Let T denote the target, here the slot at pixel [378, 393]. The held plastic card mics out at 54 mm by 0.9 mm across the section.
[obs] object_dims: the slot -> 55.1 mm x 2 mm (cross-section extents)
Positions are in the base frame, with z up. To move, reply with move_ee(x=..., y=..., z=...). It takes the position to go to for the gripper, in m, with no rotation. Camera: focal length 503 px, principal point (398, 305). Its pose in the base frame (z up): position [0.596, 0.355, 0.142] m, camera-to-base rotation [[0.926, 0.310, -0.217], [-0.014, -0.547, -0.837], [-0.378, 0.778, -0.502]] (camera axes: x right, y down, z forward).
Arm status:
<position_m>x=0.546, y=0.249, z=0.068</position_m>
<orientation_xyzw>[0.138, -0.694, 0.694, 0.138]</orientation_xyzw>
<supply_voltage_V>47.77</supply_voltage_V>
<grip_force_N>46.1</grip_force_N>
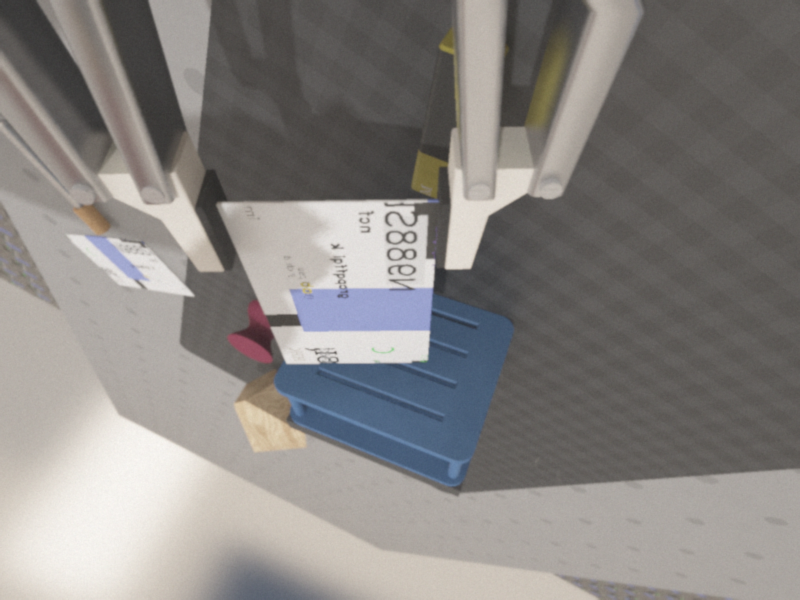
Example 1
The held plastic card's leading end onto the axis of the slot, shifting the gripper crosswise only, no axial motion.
move_ee(x=0.555, y=0.249, z=0.070)
